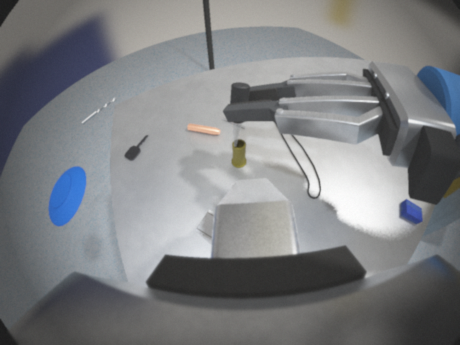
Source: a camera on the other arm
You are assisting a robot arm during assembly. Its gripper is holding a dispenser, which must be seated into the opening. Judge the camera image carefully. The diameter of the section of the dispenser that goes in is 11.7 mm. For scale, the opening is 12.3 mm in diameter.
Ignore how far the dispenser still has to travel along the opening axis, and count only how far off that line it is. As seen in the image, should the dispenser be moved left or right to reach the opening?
Right
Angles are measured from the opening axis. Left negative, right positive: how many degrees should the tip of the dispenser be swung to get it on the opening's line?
5°
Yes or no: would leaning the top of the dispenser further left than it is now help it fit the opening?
yes
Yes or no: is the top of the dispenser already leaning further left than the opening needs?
no
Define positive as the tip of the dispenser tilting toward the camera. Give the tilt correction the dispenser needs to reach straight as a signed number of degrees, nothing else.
-13
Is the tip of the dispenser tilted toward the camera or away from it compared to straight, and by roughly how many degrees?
Toward the camera, 13°
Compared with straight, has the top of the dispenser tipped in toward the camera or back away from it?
It has tipped 13 degrees back away from the camera.
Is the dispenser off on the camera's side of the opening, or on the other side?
the camera's side
